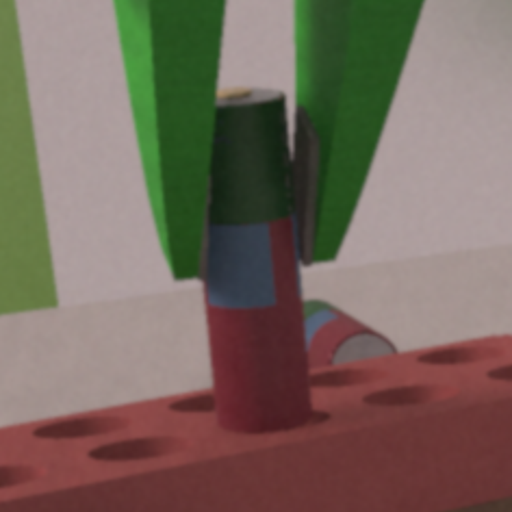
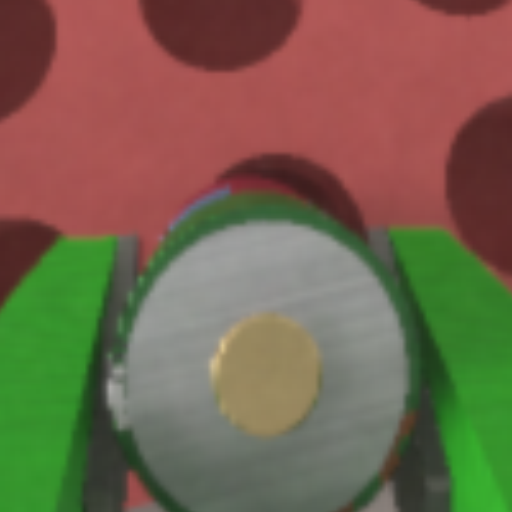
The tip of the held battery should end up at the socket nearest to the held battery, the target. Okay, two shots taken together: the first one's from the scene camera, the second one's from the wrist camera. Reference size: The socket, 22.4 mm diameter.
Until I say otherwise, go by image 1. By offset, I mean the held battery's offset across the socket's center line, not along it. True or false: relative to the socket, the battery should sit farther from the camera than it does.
True
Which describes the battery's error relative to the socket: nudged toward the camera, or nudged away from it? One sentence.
It's nudged toward the camera.
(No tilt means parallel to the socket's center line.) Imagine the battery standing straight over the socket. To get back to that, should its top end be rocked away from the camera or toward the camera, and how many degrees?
Away from the camera, 6 degrees.
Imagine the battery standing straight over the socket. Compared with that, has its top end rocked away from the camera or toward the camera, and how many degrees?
Toward the camera, 6 degrees.
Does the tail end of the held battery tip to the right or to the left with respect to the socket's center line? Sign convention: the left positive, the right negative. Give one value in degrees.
-1
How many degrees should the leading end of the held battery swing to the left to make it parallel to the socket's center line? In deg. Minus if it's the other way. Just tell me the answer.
-1
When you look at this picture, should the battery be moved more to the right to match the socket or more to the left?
right
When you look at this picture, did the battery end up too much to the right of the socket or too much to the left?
left
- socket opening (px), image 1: (280, 420)
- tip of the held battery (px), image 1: (264, 419)
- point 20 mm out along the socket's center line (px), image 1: (269, 330)
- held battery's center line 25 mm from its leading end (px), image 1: (254, 308)
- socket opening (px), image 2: (276, 248)
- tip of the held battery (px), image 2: (245, 268)
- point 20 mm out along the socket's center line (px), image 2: (285, 242)
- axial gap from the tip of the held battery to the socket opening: 1.2 mm
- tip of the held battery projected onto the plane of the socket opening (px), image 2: (245, 268)
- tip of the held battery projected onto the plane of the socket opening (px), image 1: (265, 425)
